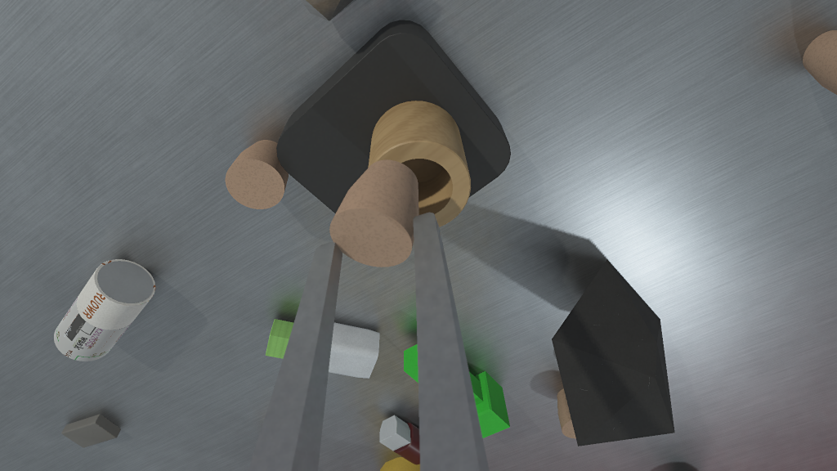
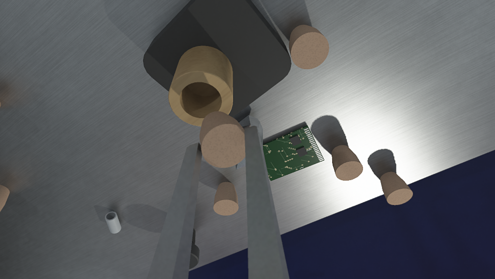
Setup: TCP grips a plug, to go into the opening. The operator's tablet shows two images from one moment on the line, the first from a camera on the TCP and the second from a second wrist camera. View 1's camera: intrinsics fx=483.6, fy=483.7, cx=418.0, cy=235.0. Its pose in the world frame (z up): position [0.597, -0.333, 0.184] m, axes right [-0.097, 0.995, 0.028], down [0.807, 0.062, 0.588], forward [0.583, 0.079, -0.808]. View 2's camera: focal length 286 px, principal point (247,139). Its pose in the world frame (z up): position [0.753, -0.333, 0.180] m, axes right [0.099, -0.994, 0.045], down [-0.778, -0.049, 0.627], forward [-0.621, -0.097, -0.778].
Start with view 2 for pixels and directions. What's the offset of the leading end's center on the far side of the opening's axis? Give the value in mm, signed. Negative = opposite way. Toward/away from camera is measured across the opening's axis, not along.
7.1
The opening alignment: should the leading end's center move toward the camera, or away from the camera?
Toward
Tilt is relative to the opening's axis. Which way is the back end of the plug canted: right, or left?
It's canted right.
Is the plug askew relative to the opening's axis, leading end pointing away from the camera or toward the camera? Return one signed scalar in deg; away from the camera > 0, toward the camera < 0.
13
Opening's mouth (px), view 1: (418,189)
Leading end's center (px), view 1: (391,181)
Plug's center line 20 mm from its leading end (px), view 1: (373,230)
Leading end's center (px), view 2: (216,125)
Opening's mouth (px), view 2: (200,100)
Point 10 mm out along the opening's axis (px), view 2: (199,111)
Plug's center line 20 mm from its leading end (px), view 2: (224,143)
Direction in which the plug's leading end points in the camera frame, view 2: [-0.27, -0.44, 0.85]
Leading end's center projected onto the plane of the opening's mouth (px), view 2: (217,114)
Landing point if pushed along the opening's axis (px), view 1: (392,165)
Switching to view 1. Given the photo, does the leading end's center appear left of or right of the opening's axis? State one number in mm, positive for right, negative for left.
-8.1
